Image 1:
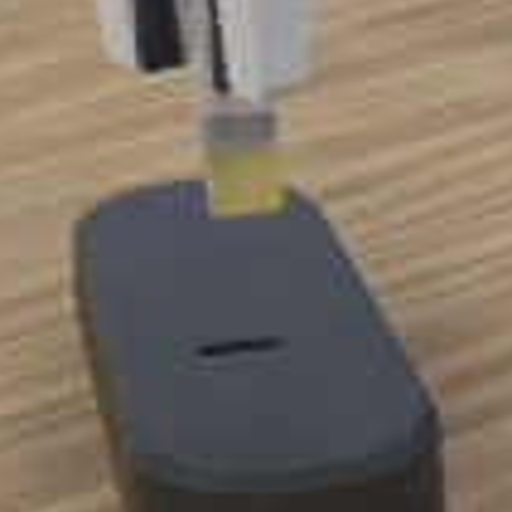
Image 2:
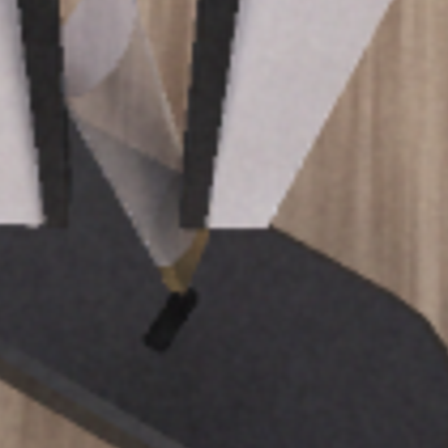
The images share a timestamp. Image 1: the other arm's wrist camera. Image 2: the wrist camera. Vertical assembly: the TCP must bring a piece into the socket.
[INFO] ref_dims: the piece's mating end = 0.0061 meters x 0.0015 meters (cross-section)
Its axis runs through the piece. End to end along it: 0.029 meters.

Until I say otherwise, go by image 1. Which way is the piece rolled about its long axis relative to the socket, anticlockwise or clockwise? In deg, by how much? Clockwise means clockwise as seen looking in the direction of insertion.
anticlockwise, 12°
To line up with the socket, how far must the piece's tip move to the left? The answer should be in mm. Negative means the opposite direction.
1
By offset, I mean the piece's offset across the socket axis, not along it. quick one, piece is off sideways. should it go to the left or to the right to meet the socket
to the left
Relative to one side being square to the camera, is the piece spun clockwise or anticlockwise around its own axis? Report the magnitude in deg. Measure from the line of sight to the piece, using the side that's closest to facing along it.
Unclear from this view: somewhere between 7° anticlockwise and 38° anticlockwise. A closer look or another angle would help.
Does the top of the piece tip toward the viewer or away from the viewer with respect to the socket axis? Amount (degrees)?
away, 16°
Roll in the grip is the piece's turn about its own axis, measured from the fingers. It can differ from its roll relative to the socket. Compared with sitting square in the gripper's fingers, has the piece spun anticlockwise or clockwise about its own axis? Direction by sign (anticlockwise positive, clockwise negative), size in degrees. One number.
-20
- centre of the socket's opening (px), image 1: [239, 346]
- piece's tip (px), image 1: [247, 214]
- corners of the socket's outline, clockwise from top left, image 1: [196, 346], [279, 336], [283, 345], [199, 356]
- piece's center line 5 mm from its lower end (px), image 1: [240, 152]
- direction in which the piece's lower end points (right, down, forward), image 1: [0.12, 0.99, -0.07]
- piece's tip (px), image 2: [189, 262]
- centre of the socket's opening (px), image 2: [171, 317]
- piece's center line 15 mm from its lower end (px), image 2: [146, 161]
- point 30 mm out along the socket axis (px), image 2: [181, 172]
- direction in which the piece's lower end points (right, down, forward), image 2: [0.23, 0.37, 0.90]
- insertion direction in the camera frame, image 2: [-0.02, 0.24, 0.97]
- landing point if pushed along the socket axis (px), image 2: [185, 309]
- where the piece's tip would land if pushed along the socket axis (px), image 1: [256, 346]
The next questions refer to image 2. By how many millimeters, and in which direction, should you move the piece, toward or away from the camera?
1 mm toward the camera
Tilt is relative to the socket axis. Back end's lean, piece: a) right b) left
b
